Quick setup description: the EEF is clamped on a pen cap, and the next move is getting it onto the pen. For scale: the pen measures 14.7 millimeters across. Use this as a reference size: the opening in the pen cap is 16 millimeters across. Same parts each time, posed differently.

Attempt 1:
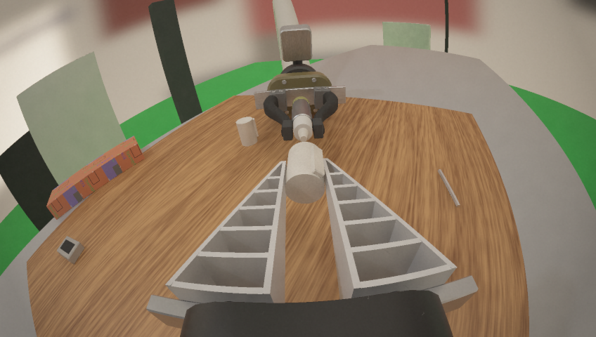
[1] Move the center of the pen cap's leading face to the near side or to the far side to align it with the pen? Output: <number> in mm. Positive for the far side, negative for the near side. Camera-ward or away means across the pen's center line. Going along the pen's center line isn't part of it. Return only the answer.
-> 1.7

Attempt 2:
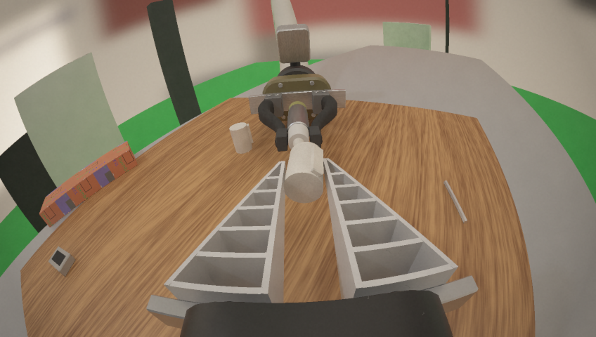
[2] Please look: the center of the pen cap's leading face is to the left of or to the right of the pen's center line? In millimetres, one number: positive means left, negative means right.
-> -4.3
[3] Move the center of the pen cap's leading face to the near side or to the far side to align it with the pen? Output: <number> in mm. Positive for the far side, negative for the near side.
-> 1.8

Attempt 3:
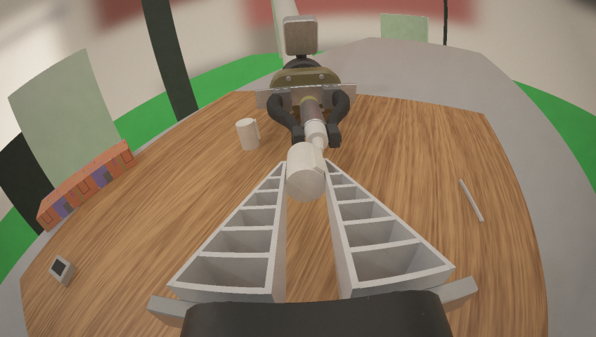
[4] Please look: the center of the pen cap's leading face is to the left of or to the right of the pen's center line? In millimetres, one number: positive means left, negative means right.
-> 9.3
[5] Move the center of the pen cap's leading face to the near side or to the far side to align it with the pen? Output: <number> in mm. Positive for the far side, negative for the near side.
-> -1.0

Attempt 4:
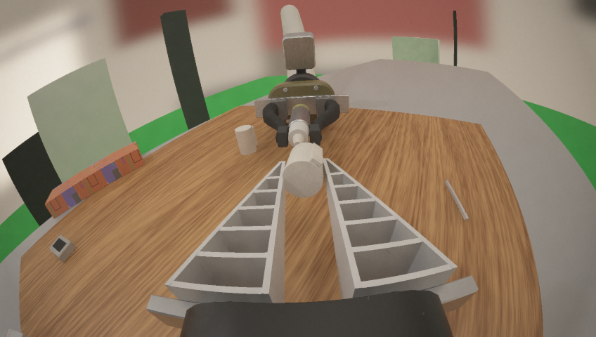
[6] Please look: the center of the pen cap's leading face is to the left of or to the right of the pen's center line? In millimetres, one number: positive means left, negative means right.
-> -5.5
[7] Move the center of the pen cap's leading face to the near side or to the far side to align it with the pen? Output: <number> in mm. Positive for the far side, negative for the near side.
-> -1.6

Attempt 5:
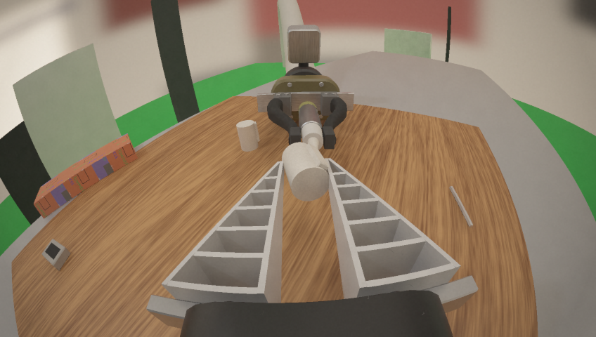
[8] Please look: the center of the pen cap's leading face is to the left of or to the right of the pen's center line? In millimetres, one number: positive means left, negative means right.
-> 9.7
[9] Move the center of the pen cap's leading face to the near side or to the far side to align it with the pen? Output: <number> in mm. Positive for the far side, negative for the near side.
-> 1.1

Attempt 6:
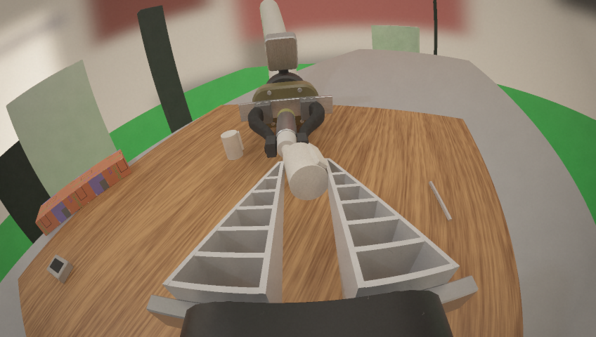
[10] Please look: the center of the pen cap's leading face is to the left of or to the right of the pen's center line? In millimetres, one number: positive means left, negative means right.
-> -7.2
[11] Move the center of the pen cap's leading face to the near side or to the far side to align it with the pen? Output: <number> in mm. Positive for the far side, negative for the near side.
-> 7.2
